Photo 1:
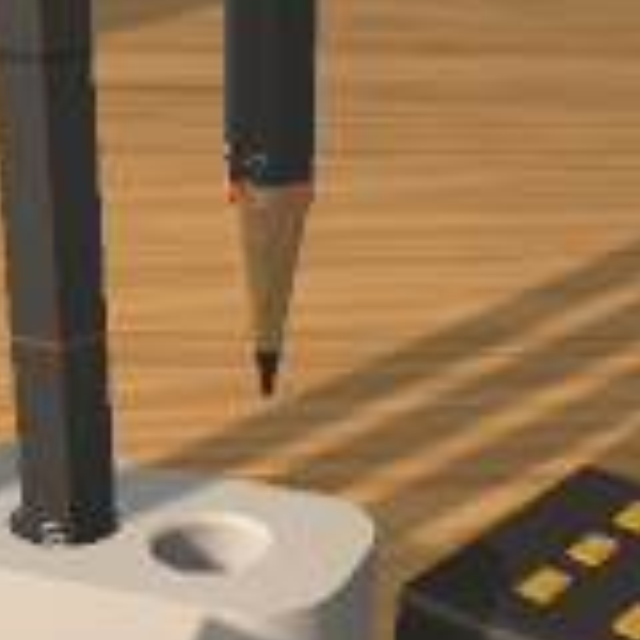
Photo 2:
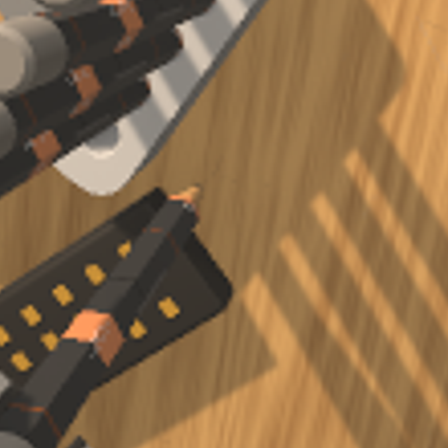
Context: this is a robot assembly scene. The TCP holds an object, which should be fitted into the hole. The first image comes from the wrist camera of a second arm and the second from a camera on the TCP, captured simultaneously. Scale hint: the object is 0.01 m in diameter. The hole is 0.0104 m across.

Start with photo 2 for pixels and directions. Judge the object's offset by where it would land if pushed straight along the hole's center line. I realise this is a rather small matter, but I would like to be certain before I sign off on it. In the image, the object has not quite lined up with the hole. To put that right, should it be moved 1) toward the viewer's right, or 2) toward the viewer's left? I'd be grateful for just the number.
2
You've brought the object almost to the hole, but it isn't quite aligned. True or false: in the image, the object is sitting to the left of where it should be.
False
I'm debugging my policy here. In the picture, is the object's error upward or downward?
Downward
